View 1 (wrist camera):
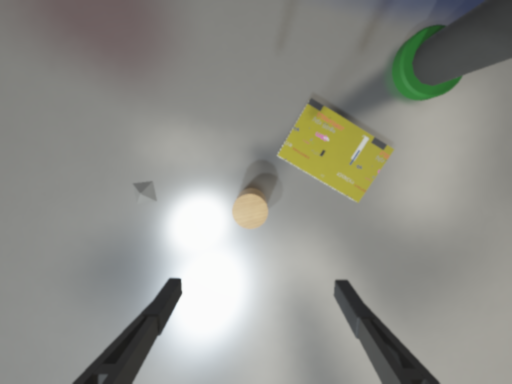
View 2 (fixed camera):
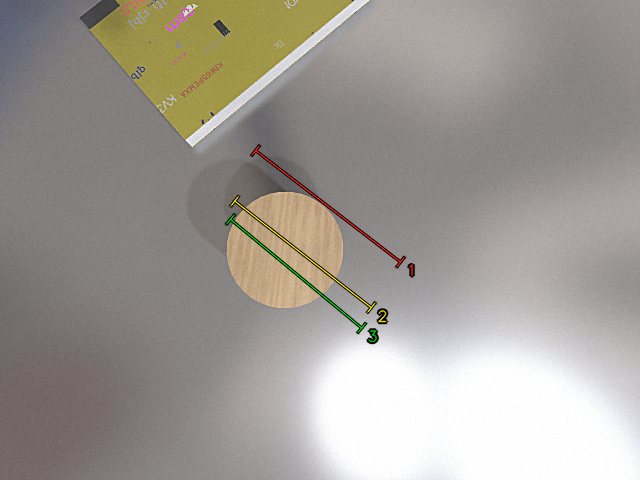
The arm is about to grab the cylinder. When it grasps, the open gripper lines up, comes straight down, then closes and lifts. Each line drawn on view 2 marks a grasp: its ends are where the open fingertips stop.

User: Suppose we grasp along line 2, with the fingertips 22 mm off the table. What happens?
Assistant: It's held firmly, and lifts cleanly.
